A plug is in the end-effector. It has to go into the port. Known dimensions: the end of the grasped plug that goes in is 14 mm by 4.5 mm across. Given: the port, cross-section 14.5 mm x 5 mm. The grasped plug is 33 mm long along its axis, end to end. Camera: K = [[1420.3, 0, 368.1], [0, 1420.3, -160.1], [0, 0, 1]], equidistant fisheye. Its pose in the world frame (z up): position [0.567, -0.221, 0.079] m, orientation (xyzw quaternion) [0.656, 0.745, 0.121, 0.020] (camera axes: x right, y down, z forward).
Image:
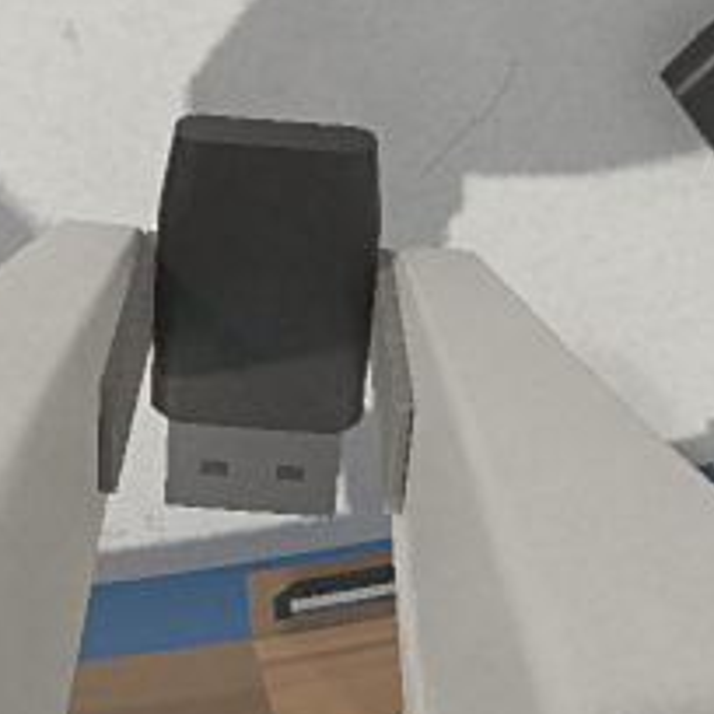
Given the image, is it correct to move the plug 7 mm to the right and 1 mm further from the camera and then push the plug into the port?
Not yet. Tilt the plug's rear end 14° to the left and 5° nearer to the camera, pivoting on its tip. Turn it 5° anticlockwise, as seen from its rear end. Then make that move, and guide it straight in.
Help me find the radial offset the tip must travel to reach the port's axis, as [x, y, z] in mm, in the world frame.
[-1.9, 6.5, -1.7]
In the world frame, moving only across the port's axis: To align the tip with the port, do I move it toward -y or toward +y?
+y
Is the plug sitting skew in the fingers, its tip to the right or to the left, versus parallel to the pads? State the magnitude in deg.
0°
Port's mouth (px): (352, 588)
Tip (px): (250, 499)
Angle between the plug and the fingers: 90°
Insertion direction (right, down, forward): [0.14, 0.96, 0.22]
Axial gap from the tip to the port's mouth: 14 mm
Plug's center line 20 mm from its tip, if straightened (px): (203, 303)
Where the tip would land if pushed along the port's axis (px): (279, 614)
